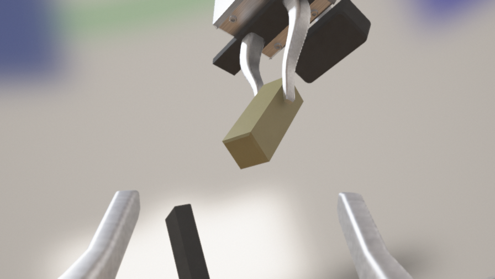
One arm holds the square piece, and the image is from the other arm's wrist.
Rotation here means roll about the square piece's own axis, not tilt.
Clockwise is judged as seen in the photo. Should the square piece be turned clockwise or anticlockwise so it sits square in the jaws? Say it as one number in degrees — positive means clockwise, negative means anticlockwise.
-16
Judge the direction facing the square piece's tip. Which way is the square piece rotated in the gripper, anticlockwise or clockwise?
Clockwise
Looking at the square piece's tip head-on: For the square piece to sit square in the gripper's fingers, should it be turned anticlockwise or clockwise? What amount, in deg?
Anticlockwise, 16°
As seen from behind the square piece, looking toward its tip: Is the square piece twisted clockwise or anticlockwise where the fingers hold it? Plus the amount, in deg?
Anticlockwise, 16°
